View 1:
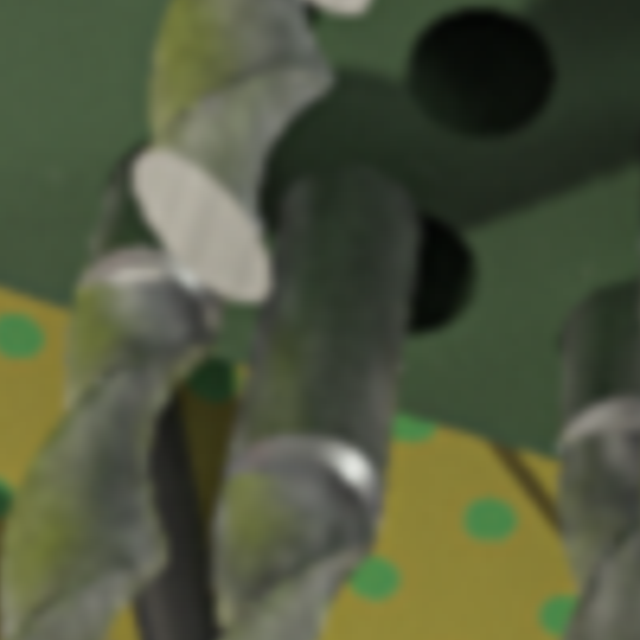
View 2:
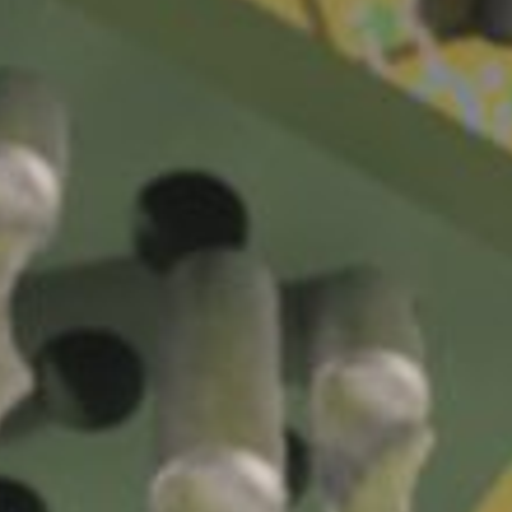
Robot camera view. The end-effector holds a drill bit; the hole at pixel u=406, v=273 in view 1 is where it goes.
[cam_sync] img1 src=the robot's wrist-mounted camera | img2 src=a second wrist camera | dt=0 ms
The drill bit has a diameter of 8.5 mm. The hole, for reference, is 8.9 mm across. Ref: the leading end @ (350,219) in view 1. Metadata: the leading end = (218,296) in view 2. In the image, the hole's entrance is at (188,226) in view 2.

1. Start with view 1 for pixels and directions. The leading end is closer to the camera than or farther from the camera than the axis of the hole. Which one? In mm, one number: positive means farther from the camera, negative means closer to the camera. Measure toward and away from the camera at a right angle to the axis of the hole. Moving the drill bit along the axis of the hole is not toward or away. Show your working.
View 1: leading end at (350,219), hole at (406,273)
View 2: leading end at (218,296), hole at (188,226)
Let g be the gap along the axis, d the offset away from view 1's camera, and s the offset to the right in view 1
s ≈ -3.9 mm
In view 1 it looks -2.8 mm out along the axis: 0.5 g + 0.86 d + 0.02 s = -2.8
In view 2 it looks 5.1 mm out along the axis: 0.4 g - 0.86 d - 0.3 s = 5.1
Solving: g = 1.3 mm, d = -3.9 mm
=> -3.9

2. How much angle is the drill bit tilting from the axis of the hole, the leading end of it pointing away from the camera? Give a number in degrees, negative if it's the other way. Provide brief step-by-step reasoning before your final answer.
If it were straight, the drill bit would be seen about 30° from end-on
It's seen about 30° from end-on
Its tail end leans 30 - 30 = 0°
=> 0

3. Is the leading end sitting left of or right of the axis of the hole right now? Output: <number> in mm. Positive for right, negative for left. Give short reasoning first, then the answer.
Leading end at (350,219), hole at (406,273)
Gap along the axis ≈ 1.2 mm
Pushed straight in, it lands at (352,209)
Its miss has a component of 63.9 px left
Scale that way ≈ 16.35 px/mm
Offset = 63.9 / 16.35 = 3.9 mm
=> -3.9
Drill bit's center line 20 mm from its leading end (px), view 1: (320,393)
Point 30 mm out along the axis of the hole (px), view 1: (369,552)
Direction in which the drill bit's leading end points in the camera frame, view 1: [0.00, -0.34, 0.94]
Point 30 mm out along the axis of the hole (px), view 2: (181,420)
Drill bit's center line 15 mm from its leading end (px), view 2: (218,391)
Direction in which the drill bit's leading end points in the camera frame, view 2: [0.00, -0.50, 0.87]
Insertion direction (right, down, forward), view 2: [0.00, -0.50, 0.87]
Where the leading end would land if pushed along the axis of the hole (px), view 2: (218,289)

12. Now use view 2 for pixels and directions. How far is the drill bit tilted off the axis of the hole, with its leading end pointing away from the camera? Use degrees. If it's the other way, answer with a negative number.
0
